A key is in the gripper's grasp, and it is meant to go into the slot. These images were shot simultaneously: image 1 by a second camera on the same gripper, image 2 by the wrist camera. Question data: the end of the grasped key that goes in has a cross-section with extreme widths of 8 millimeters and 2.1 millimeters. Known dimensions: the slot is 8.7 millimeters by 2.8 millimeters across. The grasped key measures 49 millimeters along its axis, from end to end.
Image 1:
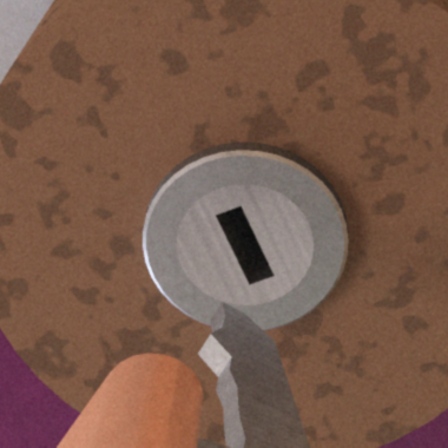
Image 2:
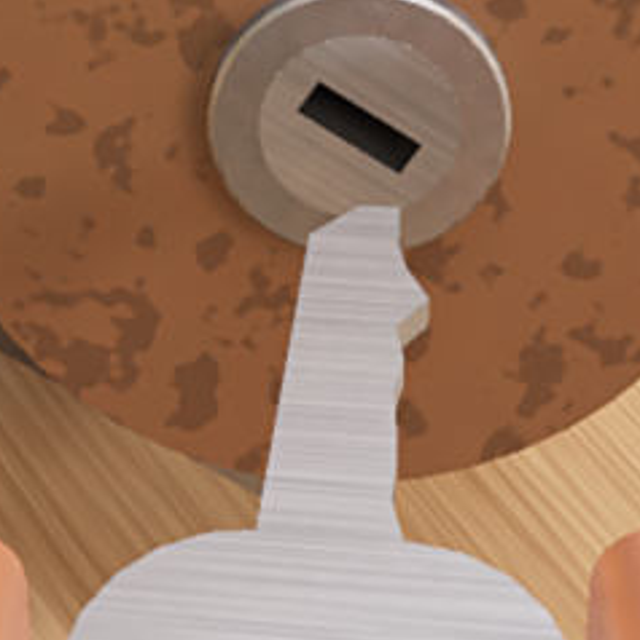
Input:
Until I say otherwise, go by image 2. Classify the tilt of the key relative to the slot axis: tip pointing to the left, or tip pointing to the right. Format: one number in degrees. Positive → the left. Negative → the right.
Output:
-6.8
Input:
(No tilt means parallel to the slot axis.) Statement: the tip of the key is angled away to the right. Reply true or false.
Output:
true
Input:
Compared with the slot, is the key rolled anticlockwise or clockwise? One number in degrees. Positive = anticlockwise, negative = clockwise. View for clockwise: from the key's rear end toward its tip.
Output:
+34.3
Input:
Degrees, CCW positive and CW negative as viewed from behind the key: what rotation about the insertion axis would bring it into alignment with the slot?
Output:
-34.3°
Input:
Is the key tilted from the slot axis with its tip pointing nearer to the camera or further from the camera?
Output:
nearer
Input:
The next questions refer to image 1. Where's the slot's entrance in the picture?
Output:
x=245, y=245
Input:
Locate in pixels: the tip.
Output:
x=227, y=316
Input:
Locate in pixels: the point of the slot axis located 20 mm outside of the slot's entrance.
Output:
x=234, y=362
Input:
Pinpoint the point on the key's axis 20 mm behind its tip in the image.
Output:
x=260, y=441
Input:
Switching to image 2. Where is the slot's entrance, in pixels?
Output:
x=359, y=128
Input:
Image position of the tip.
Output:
x=379, y=219
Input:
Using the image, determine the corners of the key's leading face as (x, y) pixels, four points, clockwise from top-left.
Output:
x=360, y=205, x=399, y=207, x=398, y=234, x=360, y=231
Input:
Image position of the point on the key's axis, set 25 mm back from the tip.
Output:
x=338, y=545
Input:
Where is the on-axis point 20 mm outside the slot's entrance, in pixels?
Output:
x=366, y=281
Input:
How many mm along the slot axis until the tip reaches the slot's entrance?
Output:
13 mm
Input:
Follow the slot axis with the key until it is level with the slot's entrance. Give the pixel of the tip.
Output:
x=374, y=124
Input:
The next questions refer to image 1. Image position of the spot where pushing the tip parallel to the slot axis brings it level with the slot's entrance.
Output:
x=235, y=243
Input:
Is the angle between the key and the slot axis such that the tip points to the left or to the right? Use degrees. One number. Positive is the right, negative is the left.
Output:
-10.3
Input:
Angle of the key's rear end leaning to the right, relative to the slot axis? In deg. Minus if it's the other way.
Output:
+10.3
